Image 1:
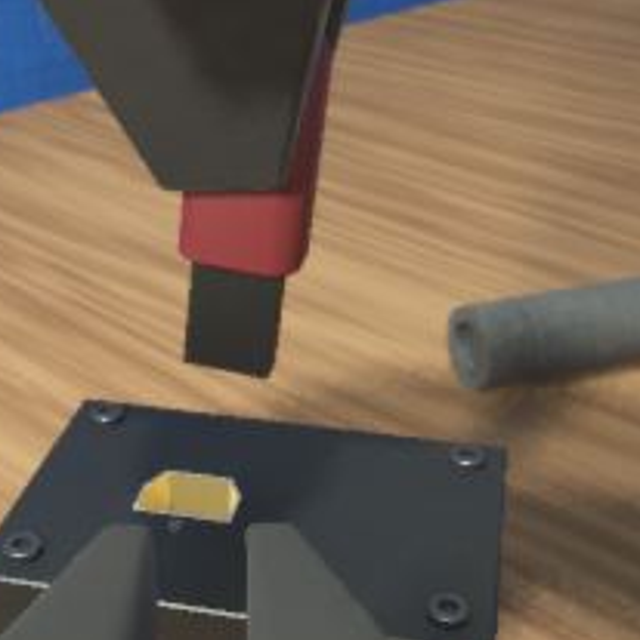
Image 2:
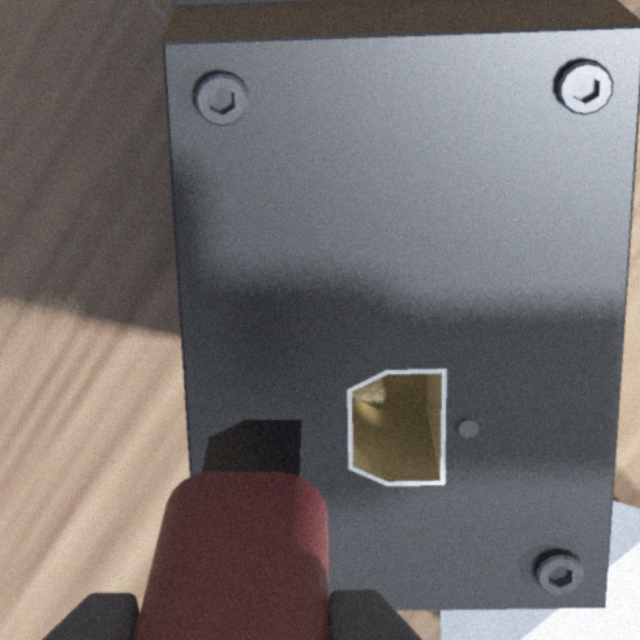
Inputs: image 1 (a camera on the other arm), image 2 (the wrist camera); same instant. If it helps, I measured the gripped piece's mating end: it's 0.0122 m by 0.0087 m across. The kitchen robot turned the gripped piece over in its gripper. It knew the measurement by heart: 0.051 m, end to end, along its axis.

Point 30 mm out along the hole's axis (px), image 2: (421, 601)
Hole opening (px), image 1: (190, 494)
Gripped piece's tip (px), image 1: (232, 357)
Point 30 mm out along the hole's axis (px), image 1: (185, 297)

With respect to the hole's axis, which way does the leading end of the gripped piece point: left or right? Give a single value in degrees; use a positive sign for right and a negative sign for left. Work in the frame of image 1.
-6

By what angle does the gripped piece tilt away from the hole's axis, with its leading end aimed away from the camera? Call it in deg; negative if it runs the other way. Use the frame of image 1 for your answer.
1
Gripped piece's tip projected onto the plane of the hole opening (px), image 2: (259, 408)

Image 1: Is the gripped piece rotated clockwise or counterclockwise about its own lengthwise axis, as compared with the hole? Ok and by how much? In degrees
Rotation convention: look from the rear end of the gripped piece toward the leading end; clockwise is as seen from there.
1° clockwise
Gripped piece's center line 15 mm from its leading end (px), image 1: (242, 262)
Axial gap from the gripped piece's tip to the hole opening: 14.1 mm
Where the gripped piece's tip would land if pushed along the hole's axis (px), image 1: (233, 442)
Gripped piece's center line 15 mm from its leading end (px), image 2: (248, 554)

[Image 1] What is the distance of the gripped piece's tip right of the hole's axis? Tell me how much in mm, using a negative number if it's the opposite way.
6.1

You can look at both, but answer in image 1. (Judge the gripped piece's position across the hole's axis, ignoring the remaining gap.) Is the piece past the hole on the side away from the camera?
Yes

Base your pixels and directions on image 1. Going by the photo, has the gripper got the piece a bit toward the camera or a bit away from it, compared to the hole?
A bit away from the camera, 13.1 mm.
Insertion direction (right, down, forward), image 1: [0.02, 0.93, 0.37]
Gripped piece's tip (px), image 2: (256, 478)
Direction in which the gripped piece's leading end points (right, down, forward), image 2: [0.06, -0.28, 0.96]
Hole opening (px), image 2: (396, 428)
